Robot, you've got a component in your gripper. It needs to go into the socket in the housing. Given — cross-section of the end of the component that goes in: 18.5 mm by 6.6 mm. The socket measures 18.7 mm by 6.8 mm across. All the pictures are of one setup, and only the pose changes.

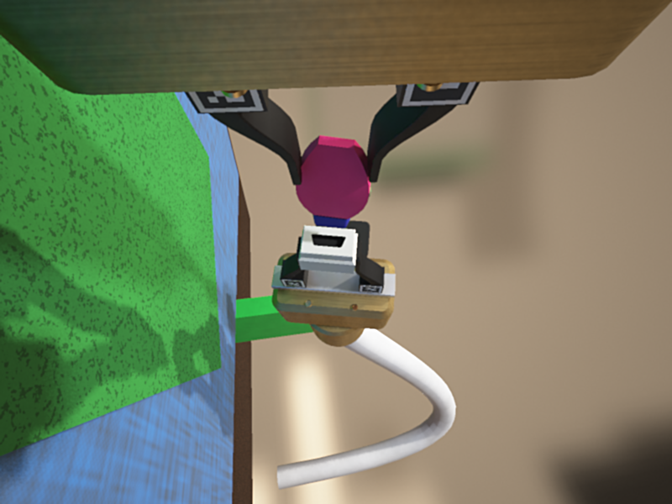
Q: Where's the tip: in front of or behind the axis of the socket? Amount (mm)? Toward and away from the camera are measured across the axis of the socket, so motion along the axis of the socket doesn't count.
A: 1 mm behind

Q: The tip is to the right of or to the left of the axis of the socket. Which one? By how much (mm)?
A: 2 mm right

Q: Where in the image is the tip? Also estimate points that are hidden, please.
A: (330, 221)

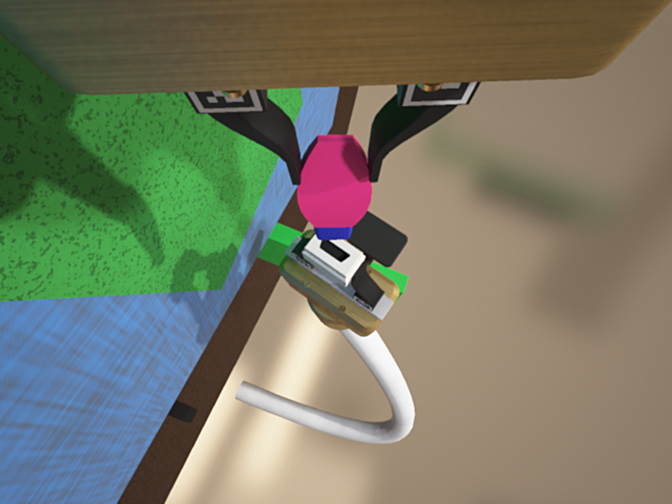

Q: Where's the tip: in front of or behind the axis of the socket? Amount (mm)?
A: 0 mm

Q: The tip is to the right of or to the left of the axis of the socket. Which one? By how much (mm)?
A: 0 mm

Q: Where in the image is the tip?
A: (333, 234)
